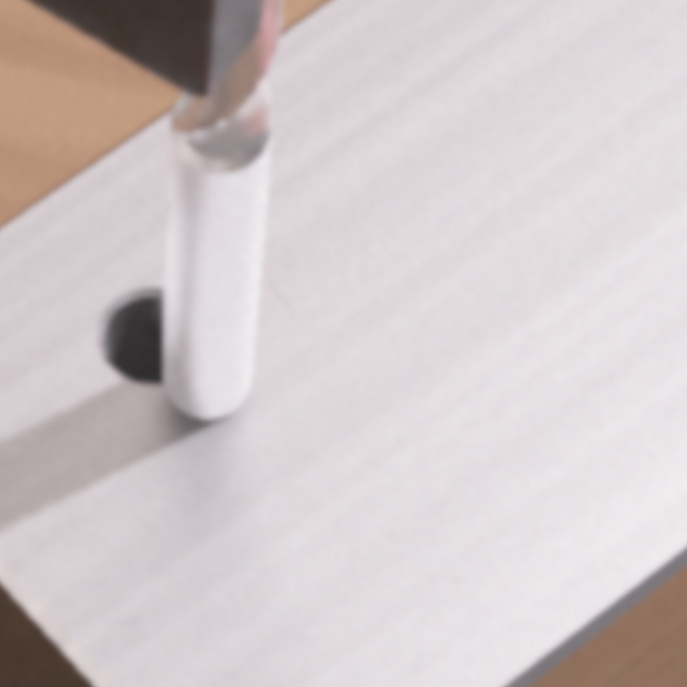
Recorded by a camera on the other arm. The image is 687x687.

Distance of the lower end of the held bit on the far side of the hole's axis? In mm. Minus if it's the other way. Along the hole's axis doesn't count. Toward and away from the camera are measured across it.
-2.7
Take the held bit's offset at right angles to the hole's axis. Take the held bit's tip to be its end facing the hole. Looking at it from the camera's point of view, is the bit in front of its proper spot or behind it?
front
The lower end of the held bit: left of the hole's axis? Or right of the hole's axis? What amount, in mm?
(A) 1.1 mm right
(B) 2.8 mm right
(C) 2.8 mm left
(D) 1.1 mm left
B
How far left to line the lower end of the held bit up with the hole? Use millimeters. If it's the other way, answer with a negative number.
2.8
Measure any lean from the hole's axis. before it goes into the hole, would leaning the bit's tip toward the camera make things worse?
no
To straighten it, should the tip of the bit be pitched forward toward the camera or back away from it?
The tip should be pitched forward toward the camera.
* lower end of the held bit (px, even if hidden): (206, 380)
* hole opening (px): (153, 336)
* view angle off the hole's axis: 30.9 degrees
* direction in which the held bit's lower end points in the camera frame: [-0.03, 0.22, 0.97]
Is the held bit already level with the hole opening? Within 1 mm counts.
yes
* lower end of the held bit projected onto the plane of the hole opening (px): (206, 384)
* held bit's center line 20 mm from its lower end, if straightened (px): (216, 157)
